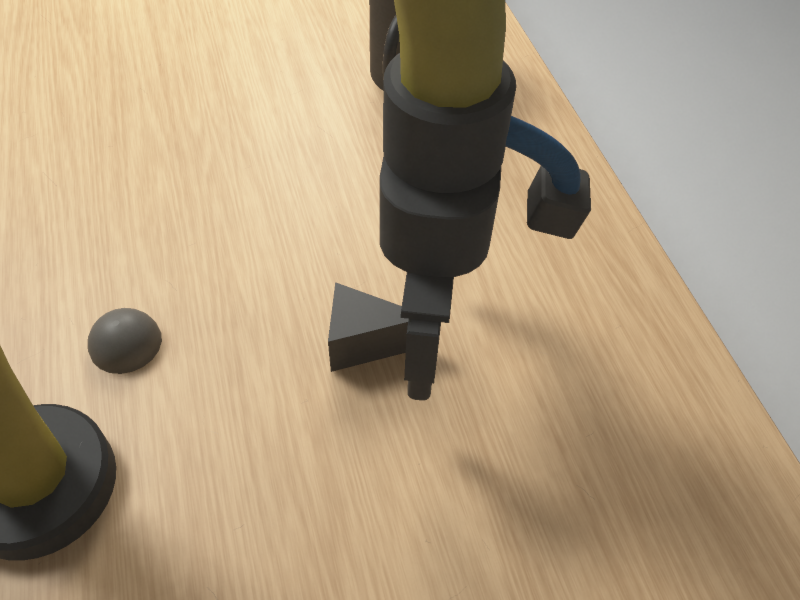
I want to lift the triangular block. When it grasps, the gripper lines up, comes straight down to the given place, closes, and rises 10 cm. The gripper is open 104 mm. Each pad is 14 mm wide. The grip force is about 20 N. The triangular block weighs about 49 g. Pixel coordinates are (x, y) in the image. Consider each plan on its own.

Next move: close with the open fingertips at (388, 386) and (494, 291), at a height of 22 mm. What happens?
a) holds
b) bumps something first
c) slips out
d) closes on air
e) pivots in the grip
d

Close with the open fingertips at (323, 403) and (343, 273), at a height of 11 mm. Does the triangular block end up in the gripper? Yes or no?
Yes

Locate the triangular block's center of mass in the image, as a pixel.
(364, 328)

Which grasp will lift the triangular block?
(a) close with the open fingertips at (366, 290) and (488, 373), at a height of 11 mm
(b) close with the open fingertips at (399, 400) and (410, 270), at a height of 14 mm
(b)

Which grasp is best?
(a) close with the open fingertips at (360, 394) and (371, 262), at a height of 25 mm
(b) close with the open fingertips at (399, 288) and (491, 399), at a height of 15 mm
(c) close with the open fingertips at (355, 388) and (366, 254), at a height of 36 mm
(a)

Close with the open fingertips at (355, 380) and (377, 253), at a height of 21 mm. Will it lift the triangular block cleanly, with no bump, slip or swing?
Yes

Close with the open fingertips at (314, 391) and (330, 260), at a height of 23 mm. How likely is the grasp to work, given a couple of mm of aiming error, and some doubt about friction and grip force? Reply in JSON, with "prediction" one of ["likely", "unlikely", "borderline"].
{"prediction": "unlikely"}
